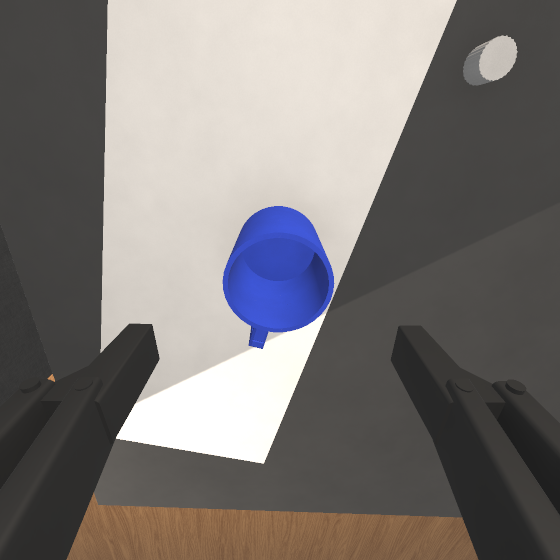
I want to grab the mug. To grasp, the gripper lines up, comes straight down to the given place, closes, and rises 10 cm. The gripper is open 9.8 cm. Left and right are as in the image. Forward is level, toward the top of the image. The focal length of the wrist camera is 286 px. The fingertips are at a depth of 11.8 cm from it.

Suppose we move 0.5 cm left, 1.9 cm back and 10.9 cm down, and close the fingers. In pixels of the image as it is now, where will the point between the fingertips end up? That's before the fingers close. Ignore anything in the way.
[270, 274]

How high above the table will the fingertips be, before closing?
5.0 cm

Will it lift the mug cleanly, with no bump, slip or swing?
Yes
